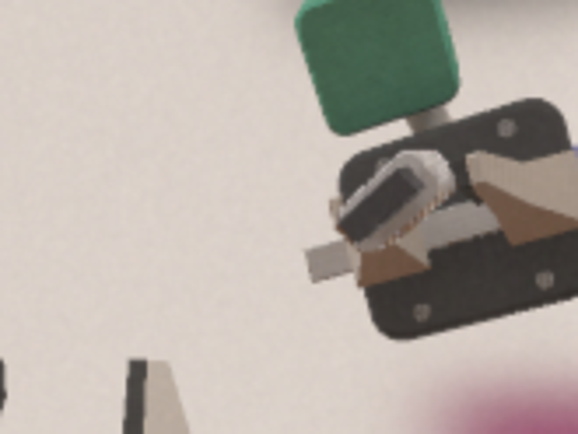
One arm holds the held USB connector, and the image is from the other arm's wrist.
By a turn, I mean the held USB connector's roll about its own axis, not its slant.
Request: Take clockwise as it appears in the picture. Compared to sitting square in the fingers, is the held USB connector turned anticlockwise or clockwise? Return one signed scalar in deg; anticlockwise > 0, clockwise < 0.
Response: 26
